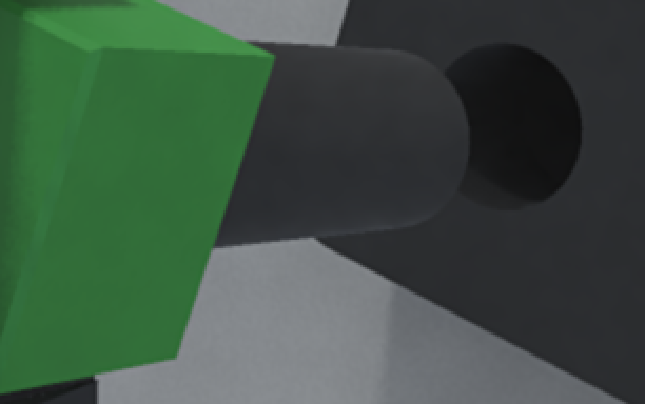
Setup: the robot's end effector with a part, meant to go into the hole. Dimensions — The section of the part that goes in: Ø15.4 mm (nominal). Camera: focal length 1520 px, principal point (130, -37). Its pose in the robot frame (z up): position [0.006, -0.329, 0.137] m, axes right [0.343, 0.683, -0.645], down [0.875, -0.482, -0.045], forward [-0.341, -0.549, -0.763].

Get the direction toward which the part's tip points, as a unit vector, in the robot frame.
[0.03, -0.02, -1.00]
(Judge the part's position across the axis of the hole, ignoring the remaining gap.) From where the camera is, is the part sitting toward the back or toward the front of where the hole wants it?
front
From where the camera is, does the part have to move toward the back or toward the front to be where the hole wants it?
back
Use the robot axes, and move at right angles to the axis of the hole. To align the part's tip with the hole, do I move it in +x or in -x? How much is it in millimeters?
-x, 1 mm
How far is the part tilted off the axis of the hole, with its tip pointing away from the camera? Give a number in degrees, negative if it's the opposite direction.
+0.3
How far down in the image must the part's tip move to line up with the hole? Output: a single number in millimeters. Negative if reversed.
0
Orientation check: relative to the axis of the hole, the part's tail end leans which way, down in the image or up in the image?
up
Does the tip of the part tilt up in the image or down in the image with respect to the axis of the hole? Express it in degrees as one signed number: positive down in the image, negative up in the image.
+1.8
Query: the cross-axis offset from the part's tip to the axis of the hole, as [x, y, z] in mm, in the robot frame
[-0.6, -0.9, 0.0]
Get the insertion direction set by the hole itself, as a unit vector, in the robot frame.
[0.00, 0.00, -1.00]
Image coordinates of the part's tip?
(389, 138)
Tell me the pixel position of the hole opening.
(502, 126)
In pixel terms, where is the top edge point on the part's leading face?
(381, 50)
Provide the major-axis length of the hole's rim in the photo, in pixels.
169 px
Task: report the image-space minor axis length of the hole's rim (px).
152 px
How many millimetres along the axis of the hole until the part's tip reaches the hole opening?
24 mm
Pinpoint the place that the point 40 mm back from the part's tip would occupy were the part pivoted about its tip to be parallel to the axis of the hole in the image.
(79, 164)
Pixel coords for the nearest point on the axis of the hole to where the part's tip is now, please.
(378, 136)
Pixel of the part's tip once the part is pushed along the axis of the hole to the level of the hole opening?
(512, 128)
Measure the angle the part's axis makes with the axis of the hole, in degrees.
1.8°
